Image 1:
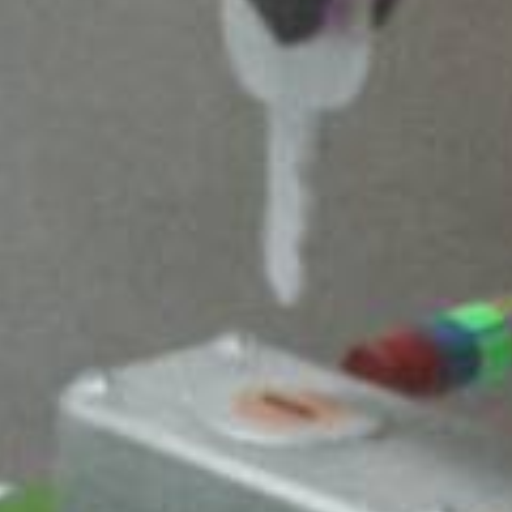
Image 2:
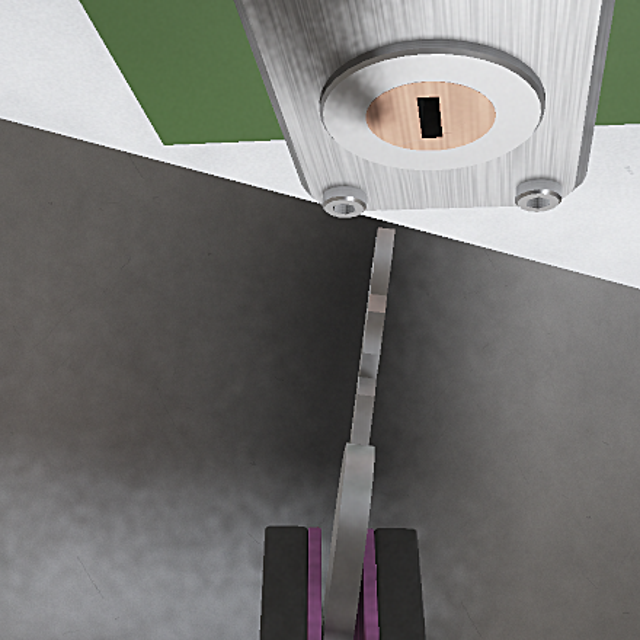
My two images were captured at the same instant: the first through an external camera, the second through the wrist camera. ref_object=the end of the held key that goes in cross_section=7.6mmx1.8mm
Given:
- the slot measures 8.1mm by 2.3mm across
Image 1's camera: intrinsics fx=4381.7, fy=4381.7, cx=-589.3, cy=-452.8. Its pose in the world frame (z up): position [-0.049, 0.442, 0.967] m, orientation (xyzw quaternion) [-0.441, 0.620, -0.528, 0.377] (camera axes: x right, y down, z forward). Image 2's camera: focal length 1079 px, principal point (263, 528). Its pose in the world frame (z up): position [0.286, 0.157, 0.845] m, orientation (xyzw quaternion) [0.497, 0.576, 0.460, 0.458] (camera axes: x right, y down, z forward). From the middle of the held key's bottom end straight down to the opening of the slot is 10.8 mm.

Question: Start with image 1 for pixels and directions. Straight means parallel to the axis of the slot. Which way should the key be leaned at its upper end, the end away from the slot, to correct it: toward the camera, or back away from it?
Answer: Toward the camera
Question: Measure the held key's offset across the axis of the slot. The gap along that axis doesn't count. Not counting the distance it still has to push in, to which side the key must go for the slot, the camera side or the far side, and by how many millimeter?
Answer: To the camera side, 6.1 mm.
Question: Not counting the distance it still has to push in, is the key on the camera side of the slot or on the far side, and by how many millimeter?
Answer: On the far side, 6.1 mm.
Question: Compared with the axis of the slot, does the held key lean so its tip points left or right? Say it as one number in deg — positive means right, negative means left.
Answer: 1.1
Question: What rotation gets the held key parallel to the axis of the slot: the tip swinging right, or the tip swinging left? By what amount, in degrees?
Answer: left, 1.1 deg
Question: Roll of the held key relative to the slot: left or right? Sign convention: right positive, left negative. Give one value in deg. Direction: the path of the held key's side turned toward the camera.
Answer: -10.4
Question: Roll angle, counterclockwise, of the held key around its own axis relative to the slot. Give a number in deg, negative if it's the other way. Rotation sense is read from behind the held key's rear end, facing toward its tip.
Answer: -10.4
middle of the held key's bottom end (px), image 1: (292, 303)
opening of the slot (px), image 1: (288, 406)
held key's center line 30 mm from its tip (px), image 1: (295, 54)
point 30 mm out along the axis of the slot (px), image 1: (296, 164)
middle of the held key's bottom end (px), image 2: (385, 231)
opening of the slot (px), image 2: (430, 117)
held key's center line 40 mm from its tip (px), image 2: (339, 596)
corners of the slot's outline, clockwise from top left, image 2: (416, 97), (439, 96), (442, 137), (422, 138)
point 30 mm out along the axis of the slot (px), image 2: (416, 391)
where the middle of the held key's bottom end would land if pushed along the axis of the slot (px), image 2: (390, 139)
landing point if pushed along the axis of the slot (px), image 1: (289, 389)
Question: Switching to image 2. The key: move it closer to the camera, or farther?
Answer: Closer
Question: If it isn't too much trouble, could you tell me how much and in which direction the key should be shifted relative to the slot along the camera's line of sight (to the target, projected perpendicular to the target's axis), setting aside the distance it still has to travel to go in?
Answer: 4.5 mm toward the camera
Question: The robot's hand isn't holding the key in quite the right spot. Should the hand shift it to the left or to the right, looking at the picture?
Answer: It should shift it to the right.
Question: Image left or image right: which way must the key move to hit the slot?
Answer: Image right
